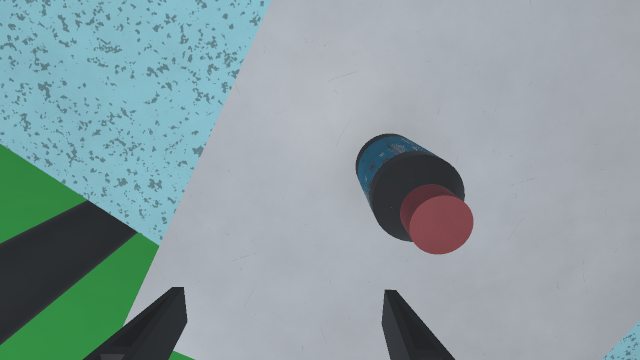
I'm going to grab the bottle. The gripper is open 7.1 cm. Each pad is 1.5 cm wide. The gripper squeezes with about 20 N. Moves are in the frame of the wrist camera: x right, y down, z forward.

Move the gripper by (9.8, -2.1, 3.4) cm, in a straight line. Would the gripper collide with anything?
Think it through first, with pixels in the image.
Path of the gripper's tip: (284, 305) to (503, 232)
Height above the table: 14.1 cm to 10.3 cm
After 9.5 cm, a finger hits the bottle at (411, 225).
Answer: Yes.
